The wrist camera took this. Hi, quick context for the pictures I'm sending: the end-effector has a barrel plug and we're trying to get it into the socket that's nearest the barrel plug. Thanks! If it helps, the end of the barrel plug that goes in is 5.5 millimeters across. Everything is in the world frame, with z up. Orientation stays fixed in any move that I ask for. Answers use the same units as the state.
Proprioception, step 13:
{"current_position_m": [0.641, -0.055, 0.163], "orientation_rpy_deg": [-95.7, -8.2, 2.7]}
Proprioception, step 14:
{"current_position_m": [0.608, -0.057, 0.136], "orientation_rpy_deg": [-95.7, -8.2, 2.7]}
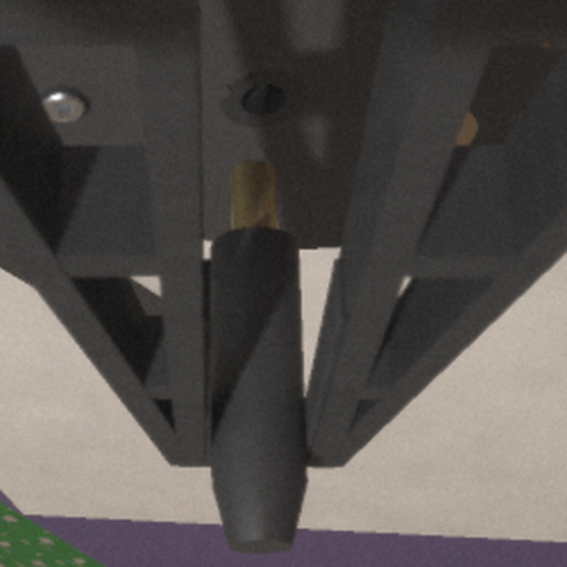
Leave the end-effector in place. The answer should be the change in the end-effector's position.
[0.000, 0.000, 0.000]
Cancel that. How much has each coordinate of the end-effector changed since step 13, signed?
[-0.033, -0.002, -0.027]
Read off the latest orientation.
[-95.7, -8.2, 2.7]
